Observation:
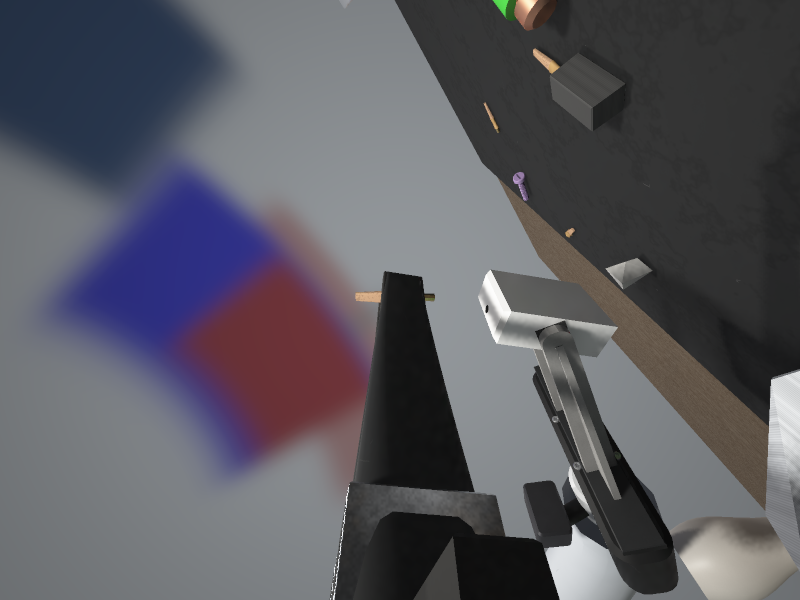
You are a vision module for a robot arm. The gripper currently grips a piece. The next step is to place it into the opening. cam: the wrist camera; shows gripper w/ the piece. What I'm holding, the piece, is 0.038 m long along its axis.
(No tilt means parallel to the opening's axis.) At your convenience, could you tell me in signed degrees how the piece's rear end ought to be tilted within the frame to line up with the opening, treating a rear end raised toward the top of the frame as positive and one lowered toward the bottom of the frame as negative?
+7.7°
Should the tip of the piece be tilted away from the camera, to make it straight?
Yes
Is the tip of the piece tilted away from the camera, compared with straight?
No
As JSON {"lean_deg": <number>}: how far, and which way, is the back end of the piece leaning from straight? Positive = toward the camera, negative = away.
{"lean_deg": -5.3}
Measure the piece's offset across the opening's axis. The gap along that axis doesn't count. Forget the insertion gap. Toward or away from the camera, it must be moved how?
Toward the camera
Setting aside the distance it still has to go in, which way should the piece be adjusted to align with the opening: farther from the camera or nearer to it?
Nearer
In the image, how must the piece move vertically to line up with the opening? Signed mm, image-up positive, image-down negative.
-1.9 mm
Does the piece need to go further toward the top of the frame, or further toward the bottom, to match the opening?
Further toward the bottom
